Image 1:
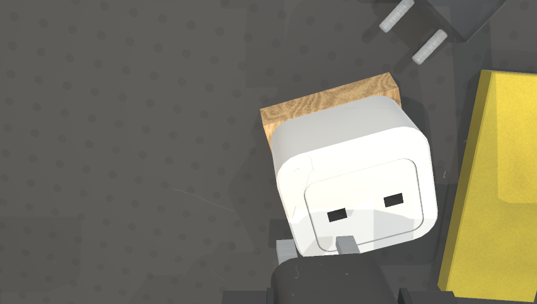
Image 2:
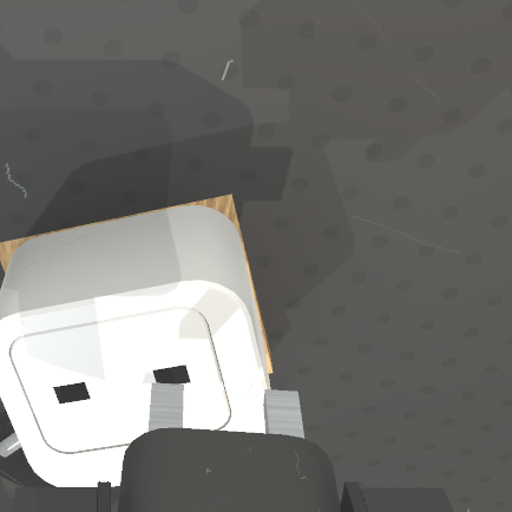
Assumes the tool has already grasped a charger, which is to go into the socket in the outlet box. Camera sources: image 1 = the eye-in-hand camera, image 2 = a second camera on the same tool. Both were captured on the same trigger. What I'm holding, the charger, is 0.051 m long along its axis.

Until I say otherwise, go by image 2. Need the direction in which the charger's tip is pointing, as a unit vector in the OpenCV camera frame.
[0.11, -0.52, 0.85]
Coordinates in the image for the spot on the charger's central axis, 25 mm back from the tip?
[226, 491]
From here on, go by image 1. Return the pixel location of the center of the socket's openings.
[365, 207]
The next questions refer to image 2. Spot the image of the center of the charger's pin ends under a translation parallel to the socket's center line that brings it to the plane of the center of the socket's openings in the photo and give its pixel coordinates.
[221, 362]
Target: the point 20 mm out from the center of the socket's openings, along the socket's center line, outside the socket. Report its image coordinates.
[115, 452]
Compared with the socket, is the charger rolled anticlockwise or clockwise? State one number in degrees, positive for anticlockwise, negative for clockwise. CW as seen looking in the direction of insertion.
-15.1
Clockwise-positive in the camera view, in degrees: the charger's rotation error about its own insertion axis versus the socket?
15.1°
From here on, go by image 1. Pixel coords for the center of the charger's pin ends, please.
[314, 241]
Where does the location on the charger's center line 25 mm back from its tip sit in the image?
[328, 289]
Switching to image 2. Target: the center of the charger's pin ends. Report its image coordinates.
[223, 392]
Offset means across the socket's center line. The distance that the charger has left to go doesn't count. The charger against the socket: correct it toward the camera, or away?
away
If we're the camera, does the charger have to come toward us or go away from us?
away from us
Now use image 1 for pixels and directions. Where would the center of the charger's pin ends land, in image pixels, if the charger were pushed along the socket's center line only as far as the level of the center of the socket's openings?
[310, 225]
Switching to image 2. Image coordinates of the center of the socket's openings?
[121, 384]
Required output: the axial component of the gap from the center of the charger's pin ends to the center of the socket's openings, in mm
10 mm
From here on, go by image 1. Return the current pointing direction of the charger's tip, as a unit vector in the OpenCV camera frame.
[-0.08, -0.44, 0.90]
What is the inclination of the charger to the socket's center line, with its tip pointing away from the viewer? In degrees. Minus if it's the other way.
1.0
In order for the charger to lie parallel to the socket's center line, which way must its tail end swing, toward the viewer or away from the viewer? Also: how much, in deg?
away, 1.0 degrees
